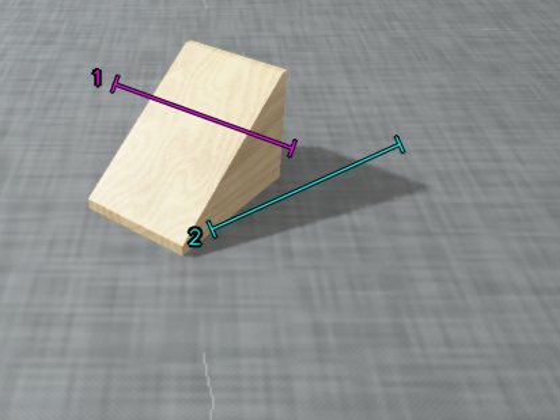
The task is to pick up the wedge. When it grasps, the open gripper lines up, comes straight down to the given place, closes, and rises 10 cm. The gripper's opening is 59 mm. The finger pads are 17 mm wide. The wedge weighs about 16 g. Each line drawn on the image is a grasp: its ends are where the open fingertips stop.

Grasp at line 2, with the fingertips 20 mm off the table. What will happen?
The fingers miss it, and close on air.
